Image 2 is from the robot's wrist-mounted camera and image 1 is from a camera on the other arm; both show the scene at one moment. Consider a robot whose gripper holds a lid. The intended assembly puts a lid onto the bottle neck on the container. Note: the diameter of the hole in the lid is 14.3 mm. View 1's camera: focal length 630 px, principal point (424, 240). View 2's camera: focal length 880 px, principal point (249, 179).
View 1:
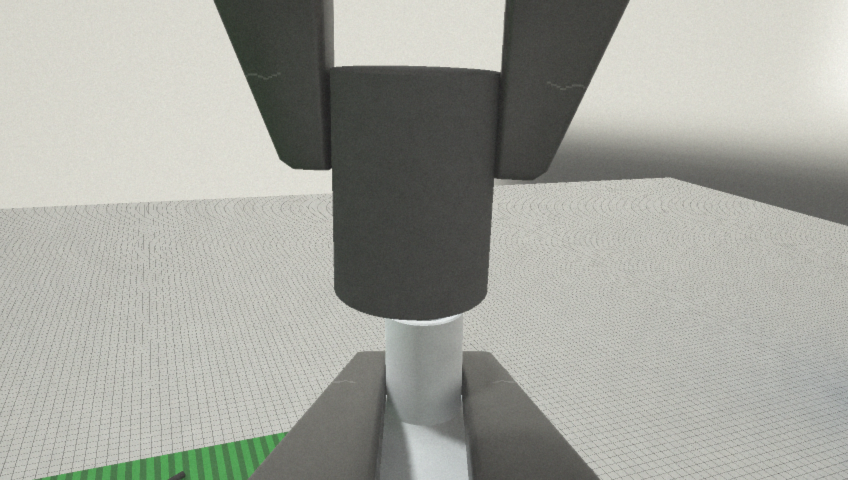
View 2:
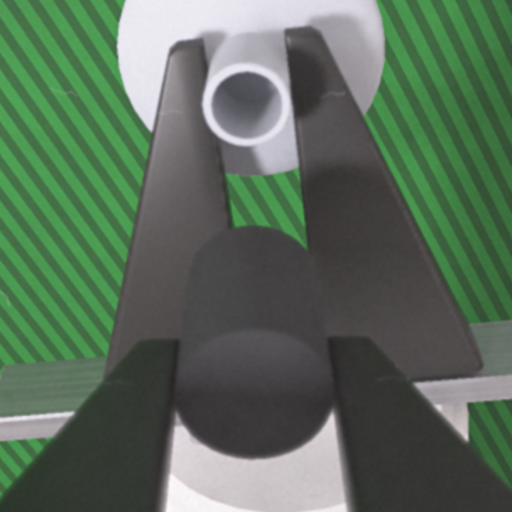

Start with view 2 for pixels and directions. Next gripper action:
Shift the lid 2.1 mm left and 21.9 mm towards the camera. Then guide it straight on.
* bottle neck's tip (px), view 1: (424, 307)
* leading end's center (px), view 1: (410, 288)
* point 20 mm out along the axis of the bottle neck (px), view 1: (424, 184)
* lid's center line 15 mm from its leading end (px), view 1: (413, 165)
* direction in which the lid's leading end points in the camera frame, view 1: [-0.03, 0.95, 0.31]
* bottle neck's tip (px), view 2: (246, 105)
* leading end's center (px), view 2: (252, 281)
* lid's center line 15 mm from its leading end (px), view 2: (253, 343)
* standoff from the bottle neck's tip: 12.0 mm
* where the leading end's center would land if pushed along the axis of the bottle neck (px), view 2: (254, 241)
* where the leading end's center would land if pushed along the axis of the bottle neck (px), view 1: (411, 377)
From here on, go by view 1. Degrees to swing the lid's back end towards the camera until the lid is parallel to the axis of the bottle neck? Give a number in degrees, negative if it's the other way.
-0.6
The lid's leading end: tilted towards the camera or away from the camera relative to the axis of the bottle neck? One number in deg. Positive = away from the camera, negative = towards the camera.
0.6
